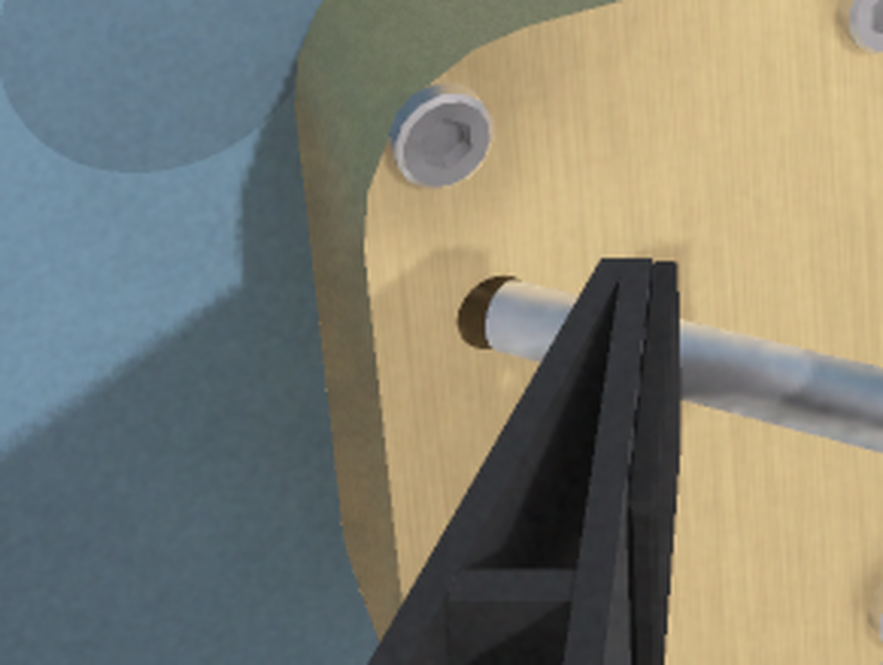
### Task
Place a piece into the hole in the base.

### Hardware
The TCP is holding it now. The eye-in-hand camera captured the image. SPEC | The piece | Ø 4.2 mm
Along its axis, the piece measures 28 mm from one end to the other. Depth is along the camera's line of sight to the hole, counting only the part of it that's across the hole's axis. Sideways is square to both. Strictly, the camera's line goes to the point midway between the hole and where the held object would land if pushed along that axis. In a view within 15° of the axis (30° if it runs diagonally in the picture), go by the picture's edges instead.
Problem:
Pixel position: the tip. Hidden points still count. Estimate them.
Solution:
(507, 315)
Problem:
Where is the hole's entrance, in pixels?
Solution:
(494, 312)
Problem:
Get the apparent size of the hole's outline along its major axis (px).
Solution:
83
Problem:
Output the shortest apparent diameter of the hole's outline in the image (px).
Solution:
63
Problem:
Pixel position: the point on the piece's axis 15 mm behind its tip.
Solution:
(704, 365)
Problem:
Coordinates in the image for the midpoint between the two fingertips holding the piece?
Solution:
(795, 348)
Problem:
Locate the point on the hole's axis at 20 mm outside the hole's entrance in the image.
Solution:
(602, 498)
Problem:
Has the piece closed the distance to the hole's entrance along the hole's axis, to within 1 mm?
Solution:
No
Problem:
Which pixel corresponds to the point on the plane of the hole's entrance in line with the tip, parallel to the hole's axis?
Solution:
(472, 256)
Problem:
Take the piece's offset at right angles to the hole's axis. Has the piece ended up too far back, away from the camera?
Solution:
No
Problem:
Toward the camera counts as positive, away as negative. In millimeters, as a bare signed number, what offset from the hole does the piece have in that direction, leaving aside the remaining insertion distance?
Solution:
4.6
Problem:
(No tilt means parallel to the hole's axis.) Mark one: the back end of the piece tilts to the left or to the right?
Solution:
right
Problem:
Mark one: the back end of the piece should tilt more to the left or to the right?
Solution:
left
